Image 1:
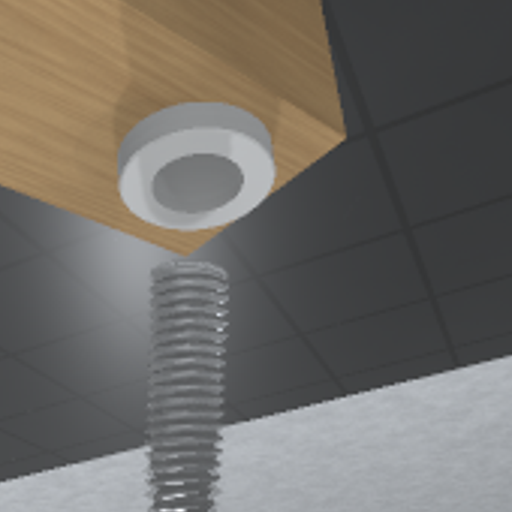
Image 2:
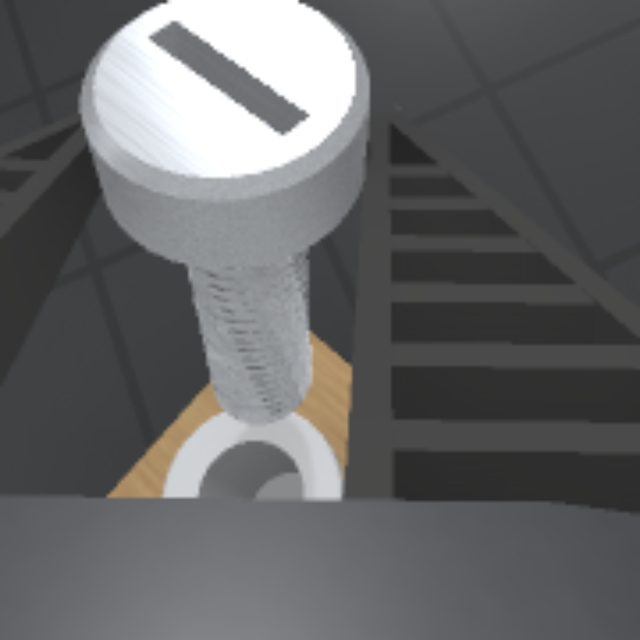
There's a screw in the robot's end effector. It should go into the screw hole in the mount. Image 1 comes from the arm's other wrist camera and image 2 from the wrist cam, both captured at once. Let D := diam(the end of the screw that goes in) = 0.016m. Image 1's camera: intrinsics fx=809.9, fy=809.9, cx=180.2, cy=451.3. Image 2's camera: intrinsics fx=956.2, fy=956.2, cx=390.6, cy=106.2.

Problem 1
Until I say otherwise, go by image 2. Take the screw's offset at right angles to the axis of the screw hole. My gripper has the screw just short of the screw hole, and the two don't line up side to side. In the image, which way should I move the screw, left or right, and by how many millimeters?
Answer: Left, 2.3 mm

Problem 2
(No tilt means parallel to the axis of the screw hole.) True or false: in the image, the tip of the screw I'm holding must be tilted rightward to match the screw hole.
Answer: True

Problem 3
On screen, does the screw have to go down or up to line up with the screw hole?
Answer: Down

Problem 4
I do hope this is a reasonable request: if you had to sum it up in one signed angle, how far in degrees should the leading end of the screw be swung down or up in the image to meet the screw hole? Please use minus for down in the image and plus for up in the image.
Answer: +14°

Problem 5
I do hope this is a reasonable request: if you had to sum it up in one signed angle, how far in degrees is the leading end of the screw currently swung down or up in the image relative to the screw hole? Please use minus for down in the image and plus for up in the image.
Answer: -14°
